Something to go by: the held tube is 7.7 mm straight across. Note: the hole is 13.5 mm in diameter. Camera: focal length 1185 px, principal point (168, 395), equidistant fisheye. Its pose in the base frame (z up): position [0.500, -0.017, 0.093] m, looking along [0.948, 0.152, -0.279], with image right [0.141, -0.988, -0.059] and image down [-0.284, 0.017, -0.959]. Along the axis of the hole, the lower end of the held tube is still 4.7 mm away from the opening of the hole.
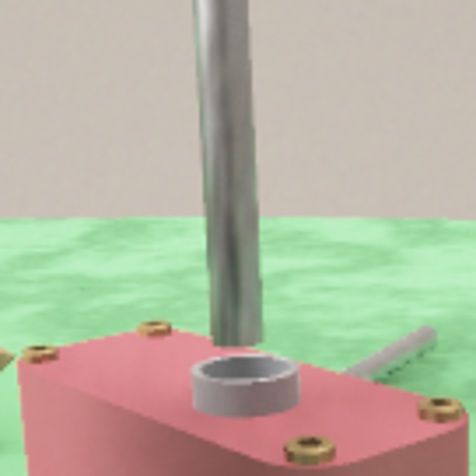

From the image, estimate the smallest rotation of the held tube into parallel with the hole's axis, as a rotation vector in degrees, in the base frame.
[0, 0, 0]
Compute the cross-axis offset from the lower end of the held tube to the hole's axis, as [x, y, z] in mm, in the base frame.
[2.7, -0.7, 0.0]
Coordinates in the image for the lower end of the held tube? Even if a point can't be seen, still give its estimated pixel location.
(237, 341)
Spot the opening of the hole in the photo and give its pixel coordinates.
(245, 367)
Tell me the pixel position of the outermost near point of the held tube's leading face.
(237, 348)
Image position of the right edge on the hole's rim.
(290, 365)
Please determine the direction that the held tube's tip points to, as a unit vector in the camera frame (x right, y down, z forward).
[0.06, 0.96, 0.28]
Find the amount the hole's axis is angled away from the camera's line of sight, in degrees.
75°
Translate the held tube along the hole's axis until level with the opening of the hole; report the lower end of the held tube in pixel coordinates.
(239, 372)
